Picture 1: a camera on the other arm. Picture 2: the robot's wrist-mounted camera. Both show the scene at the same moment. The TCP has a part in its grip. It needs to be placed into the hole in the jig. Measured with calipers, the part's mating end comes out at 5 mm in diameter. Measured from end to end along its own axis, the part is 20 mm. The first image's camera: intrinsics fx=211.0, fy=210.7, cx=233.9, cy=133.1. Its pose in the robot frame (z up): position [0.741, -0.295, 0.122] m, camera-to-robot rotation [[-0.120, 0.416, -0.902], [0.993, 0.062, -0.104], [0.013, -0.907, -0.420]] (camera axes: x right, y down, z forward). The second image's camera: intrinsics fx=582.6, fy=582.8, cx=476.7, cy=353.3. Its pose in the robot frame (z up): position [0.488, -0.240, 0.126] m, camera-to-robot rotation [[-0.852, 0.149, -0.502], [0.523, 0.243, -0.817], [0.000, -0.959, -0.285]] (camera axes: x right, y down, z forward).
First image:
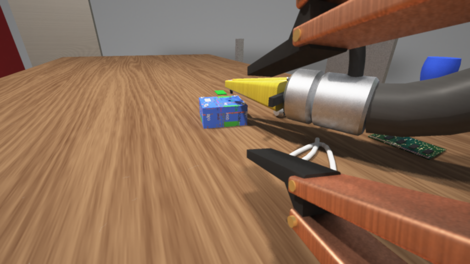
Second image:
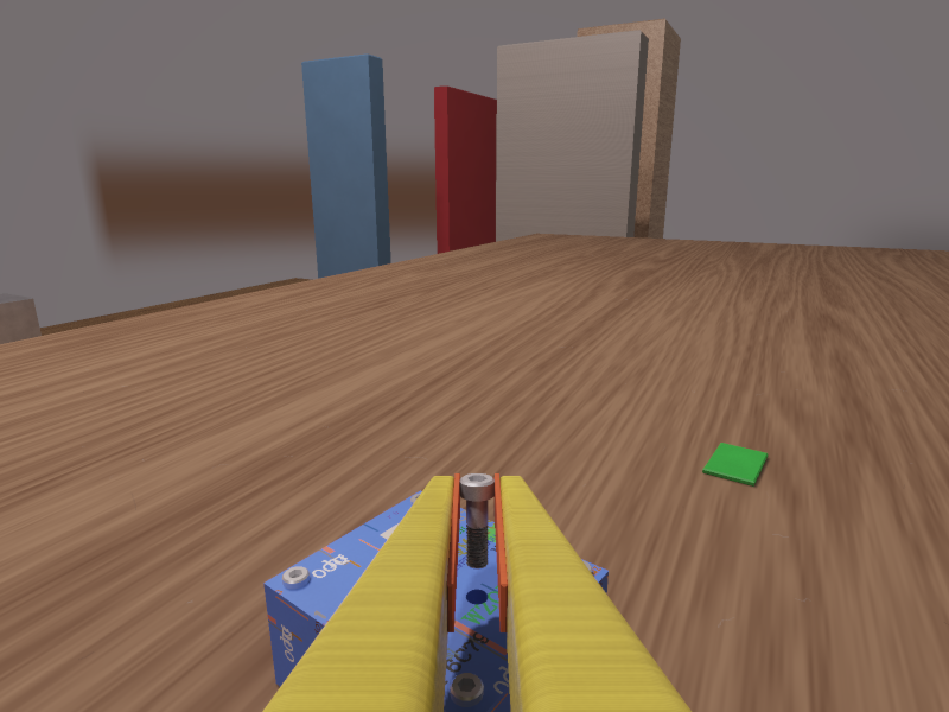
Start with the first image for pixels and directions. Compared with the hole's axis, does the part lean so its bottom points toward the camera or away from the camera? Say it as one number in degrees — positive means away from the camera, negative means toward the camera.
-5.8
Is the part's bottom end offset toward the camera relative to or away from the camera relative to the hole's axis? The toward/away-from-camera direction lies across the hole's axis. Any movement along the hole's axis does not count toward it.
Toward
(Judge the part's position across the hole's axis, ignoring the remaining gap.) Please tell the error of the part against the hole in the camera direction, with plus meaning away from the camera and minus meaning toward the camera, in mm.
-2 mm
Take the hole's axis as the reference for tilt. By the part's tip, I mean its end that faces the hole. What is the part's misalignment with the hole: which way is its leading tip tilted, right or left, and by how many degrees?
Right, 7.2 degrees
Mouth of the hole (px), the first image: (229, 100)
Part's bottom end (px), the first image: (231, 93)
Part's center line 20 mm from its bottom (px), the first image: (230, 80)
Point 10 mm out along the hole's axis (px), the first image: (229, 94)
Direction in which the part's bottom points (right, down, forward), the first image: [0.11, 0.94, 0.33]
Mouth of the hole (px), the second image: (477, 596)
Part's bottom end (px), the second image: (477, 564)
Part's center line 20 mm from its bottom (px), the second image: (477, 478)
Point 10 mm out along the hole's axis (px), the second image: (477, 560)
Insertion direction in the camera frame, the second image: [0.00, 0.96, 0.28]
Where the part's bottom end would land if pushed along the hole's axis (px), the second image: (477, 607)
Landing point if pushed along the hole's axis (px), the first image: (231, 101)
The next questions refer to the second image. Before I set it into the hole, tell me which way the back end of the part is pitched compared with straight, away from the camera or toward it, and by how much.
Away from the camera by 9.2°
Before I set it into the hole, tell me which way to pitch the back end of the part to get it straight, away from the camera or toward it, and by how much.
Toward the camera by 9.2°
